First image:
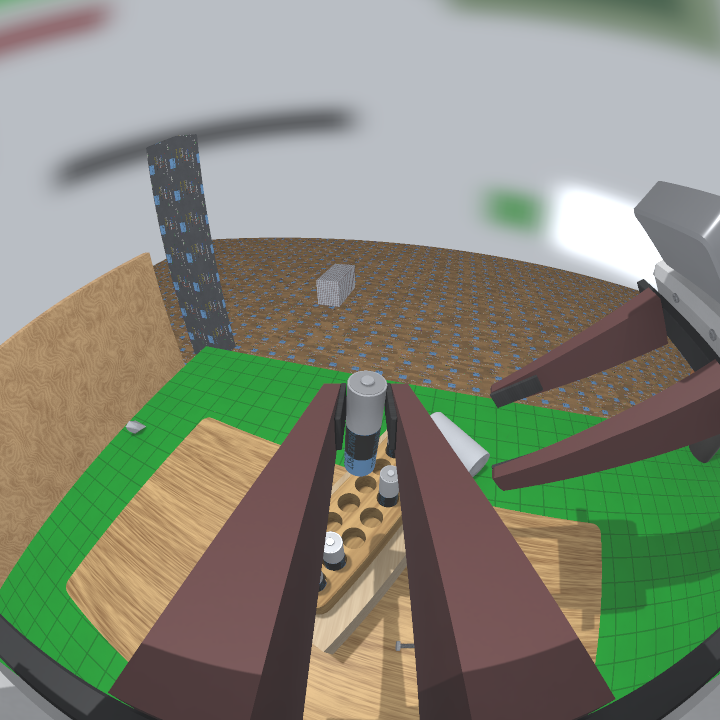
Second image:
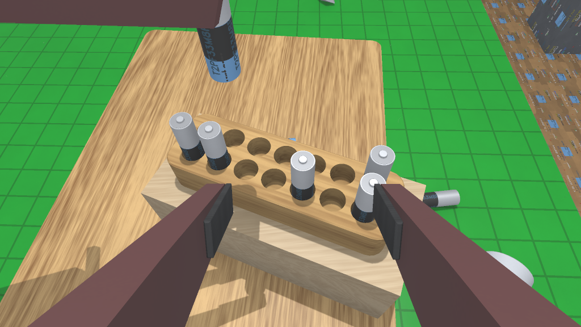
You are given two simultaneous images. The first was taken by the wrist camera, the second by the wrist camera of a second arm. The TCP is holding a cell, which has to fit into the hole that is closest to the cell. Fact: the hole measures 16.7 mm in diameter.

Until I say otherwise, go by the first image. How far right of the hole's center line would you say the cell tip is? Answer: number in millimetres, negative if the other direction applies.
5
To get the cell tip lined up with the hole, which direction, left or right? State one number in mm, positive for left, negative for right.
5
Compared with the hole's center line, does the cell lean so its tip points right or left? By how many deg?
4° left
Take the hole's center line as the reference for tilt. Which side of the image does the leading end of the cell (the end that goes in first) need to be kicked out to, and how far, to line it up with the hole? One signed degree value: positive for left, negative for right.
-4°
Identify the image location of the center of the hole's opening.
(353, 538)
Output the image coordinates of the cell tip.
(359, 464)
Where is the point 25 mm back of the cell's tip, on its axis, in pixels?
(363, 428)
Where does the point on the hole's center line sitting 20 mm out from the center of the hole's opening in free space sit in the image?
(352, 526)
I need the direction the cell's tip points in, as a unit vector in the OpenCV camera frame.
[-0.05, 0.80, 0.60]
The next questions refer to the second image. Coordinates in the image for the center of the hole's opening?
(245, 169)
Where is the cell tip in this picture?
(225, 71)
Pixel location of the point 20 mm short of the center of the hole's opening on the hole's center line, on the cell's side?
(241, 152)
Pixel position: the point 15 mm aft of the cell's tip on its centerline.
(219, 45)
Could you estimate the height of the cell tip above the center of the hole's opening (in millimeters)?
89
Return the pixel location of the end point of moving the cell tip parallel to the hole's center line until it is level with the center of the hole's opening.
(249, 174)
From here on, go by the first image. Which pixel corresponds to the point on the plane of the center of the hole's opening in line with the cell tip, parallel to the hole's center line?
(360, 536)
